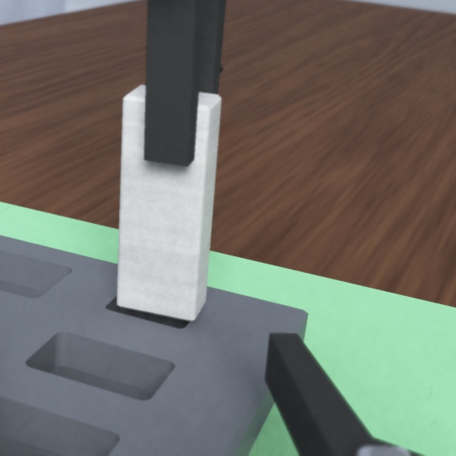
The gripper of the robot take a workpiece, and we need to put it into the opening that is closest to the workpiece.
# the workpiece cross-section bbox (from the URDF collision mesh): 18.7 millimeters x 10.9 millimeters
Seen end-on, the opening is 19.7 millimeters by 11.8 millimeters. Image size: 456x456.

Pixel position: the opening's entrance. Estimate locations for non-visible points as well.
(152, 308)

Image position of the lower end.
(161, 304)

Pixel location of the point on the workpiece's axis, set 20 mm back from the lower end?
(165, 225)

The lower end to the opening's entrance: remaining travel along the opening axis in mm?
1.6 mm

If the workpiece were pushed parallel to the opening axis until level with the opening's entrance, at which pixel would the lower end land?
(160, 310)

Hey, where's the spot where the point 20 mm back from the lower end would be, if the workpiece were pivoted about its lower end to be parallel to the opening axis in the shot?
(169, 224)

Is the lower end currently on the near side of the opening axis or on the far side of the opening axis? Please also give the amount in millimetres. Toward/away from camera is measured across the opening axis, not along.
0.8 mm to the near side

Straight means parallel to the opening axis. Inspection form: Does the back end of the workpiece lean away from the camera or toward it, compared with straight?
The back end leans 2° toward the camera.

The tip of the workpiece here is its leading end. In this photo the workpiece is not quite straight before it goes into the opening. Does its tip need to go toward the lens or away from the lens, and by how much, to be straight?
Toward the lens, 2°

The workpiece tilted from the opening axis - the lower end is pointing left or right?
right

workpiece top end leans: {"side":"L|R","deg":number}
{"side":"L","deg":2}

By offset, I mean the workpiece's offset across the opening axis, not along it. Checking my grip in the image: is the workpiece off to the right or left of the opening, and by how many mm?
Right, 2.0 mm

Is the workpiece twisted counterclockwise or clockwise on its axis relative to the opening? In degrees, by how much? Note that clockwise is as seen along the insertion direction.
4° counterclockwise

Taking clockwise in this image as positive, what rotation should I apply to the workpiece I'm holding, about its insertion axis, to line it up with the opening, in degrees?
+4°
